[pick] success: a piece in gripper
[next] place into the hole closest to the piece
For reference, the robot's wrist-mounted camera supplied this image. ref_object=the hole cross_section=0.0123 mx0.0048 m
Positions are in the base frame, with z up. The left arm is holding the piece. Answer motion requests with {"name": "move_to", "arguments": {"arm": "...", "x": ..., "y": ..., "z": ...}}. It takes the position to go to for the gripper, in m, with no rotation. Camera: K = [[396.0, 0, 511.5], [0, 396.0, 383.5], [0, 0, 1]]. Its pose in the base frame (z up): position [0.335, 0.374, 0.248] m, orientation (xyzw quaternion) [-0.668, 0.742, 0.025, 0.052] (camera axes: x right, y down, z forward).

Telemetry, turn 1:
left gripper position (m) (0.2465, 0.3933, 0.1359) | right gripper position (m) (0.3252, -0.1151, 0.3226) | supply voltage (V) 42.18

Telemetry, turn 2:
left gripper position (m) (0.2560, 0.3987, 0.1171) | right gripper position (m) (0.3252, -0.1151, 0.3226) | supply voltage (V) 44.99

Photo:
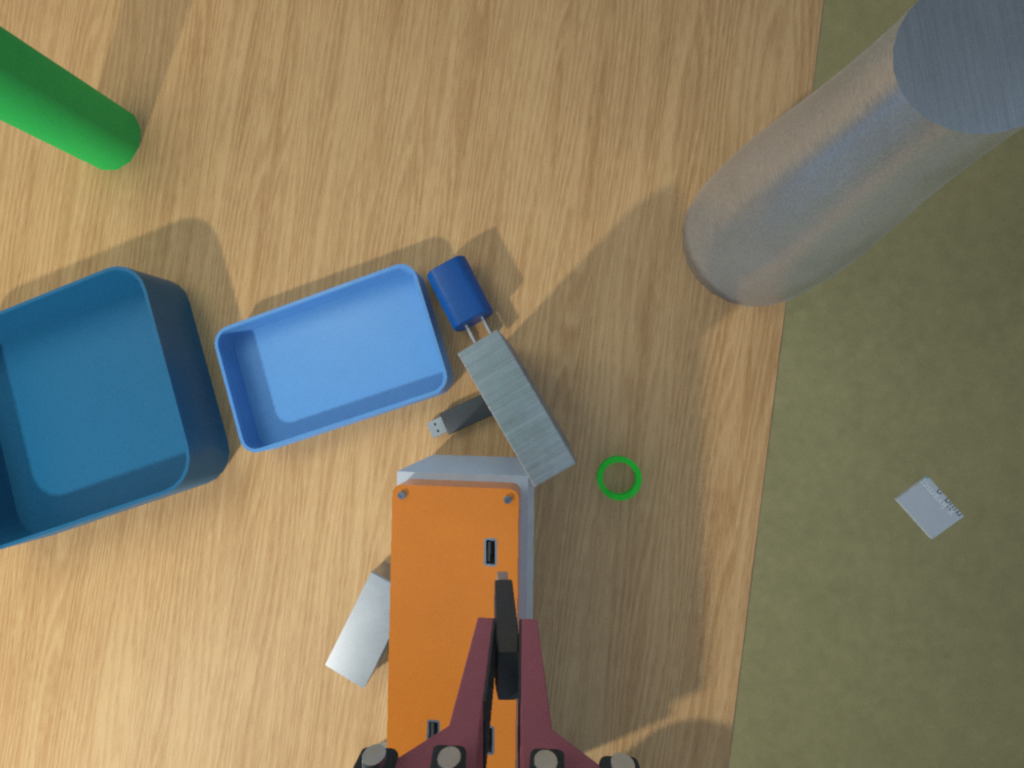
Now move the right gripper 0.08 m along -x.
{"name": "move_to", "arguments": {"arm": "right", "x": 0.2452, "y": -0.1151, "z": 0.3226}}
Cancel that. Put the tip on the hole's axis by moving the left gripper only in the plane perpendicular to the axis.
{"name": "move_to", "arguments": {"arm": "left", "x": 0.2568, "y": 0.4097, "z": 0.1171}}
